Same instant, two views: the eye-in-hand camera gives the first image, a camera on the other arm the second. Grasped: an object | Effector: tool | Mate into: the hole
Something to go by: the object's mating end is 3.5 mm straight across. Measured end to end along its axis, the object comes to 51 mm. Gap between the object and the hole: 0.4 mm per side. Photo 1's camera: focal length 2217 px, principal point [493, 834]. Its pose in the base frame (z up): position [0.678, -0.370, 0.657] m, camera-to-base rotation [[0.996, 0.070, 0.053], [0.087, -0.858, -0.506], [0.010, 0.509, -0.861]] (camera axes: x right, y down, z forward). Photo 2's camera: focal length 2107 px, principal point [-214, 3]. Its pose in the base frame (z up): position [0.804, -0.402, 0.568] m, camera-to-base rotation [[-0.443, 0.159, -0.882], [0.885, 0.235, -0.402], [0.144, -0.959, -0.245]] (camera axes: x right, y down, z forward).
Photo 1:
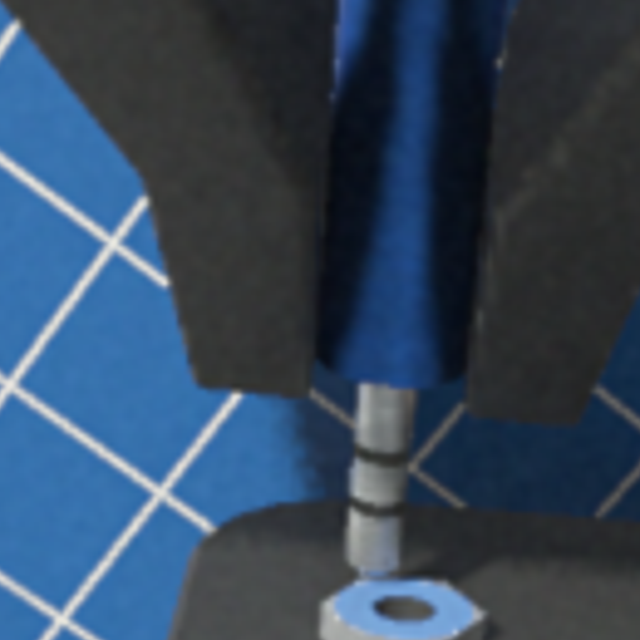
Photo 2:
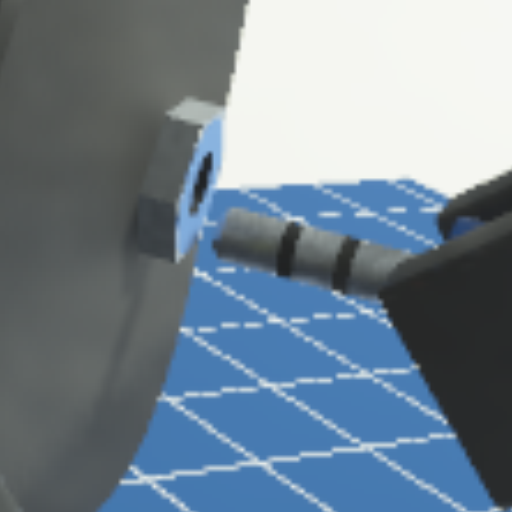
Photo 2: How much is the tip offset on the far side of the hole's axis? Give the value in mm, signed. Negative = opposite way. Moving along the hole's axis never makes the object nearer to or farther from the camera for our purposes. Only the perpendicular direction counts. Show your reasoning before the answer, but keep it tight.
Photo 2: tip at [219, 231], hole at [200, 184]
Photo 1: tip at [372, 566], hole at [404, 609]
Let g be the gap along the axis, d the offset away from photo 2's camera, and s the offset downward in photo 2
s ≈ 2.5 mm
In photo 2 it looks 1.9 mm out along the axis: 0.98 g + 0.2 d = 1.9
In photo 1 it looks -2.2 mm across the axis (right is positive): -0.95 d + 0.3 s = -2.2
Solving: g = 1.3 mm, d = 3.1 mm
Final answer: 3.1
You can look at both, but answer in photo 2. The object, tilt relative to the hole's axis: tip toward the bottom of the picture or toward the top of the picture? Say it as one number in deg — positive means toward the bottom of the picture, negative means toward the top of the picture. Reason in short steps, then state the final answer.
Tip at [219, 231]
10 mm back along its center line: [377, 273]
If it were straight, that would be at [377, 277]
The difference has a component of 3.6 px toward the top of the picture
At about 16.37 px/mm, that's 3.6 / 16.37 = 0.2 mm
Its back end leans asin(0.2 / 10) = 1° that way, so its tip points toward the bottom of the picture
Final answer: 1
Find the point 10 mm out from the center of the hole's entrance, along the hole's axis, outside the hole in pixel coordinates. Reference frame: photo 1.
[414, 460]
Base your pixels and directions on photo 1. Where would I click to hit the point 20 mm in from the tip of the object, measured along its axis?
[399, 264]
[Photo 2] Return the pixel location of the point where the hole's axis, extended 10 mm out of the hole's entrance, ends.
[360, 229]
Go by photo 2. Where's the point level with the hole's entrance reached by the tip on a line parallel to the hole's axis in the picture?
[199, 226]
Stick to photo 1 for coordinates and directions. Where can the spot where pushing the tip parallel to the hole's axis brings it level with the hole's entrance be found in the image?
[371, 584]
